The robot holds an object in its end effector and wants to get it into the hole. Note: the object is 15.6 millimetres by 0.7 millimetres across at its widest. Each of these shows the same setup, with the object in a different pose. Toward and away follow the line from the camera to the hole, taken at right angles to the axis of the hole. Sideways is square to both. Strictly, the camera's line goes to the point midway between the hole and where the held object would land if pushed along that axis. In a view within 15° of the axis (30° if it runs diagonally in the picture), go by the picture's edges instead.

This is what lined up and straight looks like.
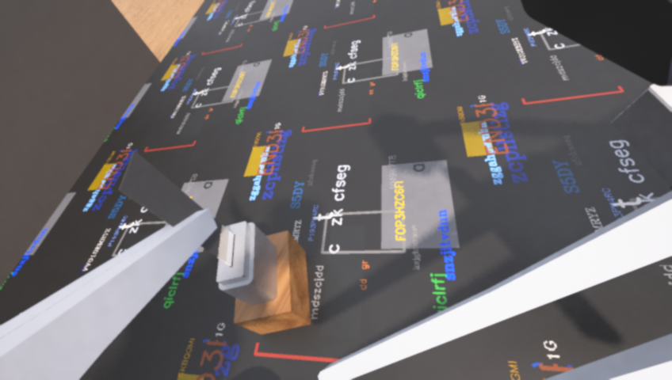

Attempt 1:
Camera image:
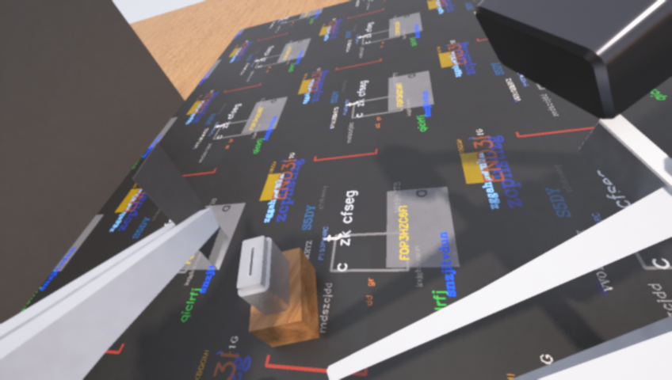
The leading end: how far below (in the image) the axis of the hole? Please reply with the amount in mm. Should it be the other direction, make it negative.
6.5
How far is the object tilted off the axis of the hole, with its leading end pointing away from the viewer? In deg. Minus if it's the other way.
8
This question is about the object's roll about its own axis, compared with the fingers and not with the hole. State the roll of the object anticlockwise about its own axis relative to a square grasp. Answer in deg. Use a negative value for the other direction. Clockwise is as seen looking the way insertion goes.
-11
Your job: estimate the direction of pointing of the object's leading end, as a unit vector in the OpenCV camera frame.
[0.11, 0.64, 0.76]
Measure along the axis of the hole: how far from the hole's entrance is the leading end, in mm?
18.9 mm

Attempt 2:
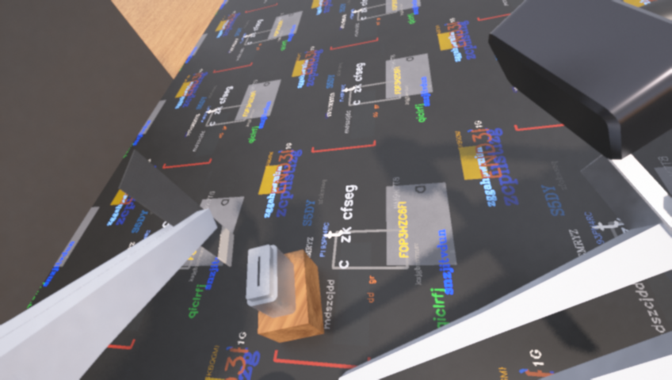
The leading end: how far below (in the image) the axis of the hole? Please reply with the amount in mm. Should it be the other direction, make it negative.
0.1
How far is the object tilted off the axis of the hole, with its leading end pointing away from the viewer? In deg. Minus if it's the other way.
0
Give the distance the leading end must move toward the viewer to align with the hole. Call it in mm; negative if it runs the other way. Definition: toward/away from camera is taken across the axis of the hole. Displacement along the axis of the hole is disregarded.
-0.1
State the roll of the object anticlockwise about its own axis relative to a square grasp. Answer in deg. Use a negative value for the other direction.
0
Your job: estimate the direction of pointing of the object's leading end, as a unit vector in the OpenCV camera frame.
[0.25, 0.57, 0.78]
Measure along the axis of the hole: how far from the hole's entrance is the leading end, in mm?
26.5 mm

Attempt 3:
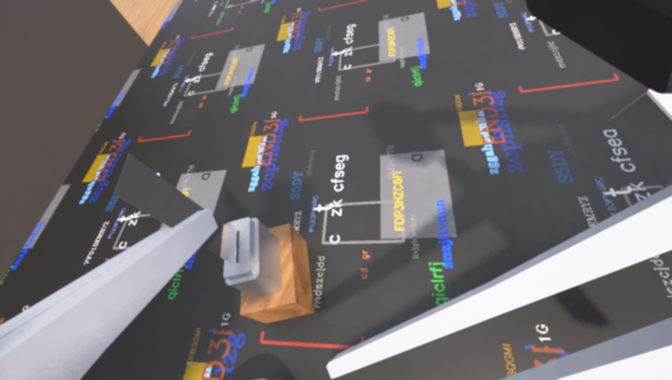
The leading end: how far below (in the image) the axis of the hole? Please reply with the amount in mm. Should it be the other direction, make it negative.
1.4
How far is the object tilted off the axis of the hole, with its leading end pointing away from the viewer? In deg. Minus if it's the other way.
-4
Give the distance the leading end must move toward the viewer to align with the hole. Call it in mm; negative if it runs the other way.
-1.3
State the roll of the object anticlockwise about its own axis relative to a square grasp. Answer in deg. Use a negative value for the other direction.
0
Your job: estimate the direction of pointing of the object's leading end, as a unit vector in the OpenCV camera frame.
[0.29, 0.53, 0.79]
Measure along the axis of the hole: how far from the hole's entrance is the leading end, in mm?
2.0 mm

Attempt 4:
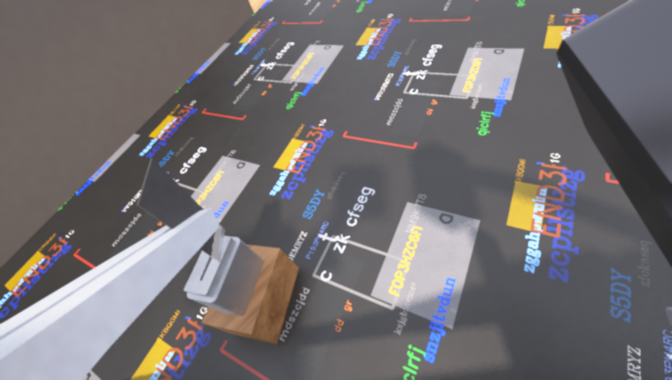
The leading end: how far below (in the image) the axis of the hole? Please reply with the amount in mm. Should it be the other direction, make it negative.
-9.3
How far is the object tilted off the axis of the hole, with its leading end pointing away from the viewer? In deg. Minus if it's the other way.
14
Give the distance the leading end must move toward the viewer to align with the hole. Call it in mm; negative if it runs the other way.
-1.8
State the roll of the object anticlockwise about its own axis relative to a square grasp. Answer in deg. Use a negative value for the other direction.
-7
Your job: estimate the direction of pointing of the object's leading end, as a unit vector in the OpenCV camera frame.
[0.04, 0.48, 0.88]
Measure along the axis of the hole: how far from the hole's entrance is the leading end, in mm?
1.7 mm

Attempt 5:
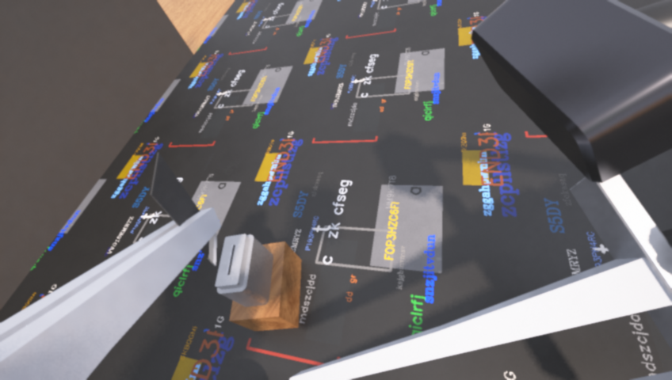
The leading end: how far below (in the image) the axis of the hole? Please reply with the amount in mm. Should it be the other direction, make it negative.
0.6
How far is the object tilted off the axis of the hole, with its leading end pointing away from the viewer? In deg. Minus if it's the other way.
15
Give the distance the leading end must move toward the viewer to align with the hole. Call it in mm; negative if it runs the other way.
-5.4
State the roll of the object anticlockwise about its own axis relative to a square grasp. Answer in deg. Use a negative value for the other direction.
2
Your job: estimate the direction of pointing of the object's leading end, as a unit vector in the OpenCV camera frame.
[-0.04, 0.55, 0.84]
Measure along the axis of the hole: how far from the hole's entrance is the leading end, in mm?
19.2 mm

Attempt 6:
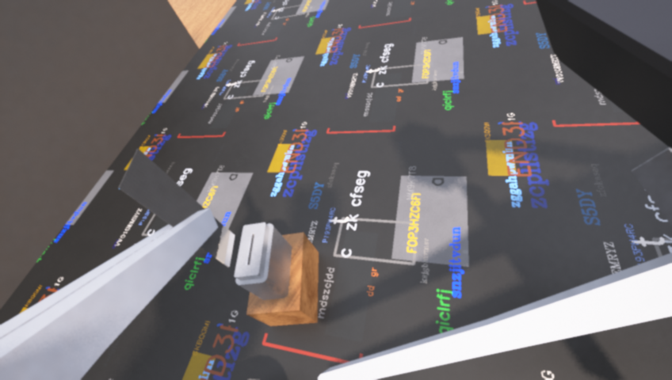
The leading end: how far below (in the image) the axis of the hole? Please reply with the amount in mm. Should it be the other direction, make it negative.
6.0
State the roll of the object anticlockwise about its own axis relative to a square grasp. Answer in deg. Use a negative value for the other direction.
-4
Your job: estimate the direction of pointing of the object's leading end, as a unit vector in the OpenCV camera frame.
[0.24, 0.58, 0.78]
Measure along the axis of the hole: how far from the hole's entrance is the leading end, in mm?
10.6 mm

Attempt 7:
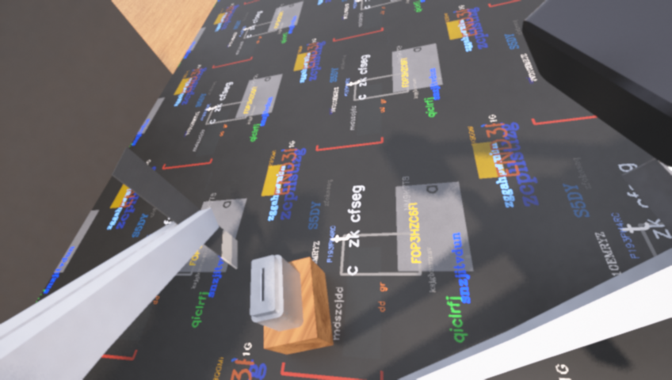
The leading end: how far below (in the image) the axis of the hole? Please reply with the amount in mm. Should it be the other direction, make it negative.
-4.5
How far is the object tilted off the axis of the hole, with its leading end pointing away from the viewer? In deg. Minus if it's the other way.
-11
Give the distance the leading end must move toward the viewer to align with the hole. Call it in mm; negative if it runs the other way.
5.7
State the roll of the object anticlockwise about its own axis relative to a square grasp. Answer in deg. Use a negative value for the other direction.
10
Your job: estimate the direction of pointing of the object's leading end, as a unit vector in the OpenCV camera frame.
[0.39, 0.64, 0.67]
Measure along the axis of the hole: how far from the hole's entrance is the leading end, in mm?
22.1 mm
